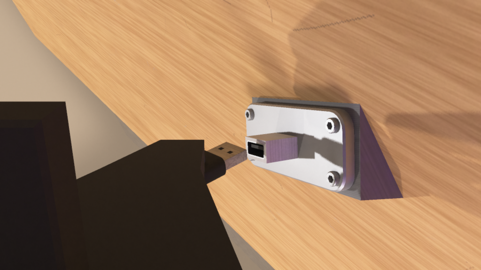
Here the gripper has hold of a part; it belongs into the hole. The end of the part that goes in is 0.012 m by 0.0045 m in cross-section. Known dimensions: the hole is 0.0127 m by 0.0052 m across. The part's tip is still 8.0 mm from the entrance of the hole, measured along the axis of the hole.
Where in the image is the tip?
(236,150)
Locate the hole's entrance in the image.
(255,149)
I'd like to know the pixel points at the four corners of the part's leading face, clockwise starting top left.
(226,141), (246,149), (247,159), (227,151)
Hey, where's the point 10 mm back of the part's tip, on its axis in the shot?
(217,159)
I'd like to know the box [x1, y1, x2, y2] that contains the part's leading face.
[226, 141, 247, 159]
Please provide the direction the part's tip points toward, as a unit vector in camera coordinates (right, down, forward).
[0.73, -0.34, 0.59]
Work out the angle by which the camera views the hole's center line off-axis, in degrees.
61
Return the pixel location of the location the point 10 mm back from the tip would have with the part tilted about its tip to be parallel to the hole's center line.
(214,153)
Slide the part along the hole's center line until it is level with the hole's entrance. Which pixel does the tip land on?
(254,147)
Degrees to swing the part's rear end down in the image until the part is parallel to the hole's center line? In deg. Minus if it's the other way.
-15
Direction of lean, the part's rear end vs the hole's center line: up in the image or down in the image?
down
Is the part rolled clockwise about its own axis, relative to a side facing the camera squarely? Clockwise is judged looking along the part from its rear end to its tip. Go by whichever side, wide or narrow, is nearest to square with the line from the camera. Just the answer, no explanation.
yes
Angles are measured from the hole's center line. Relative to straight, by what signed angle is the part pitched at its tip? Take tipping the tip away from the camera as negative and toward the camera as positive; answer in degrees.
-10°
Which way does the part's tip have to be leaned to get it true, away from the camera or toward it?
Toward
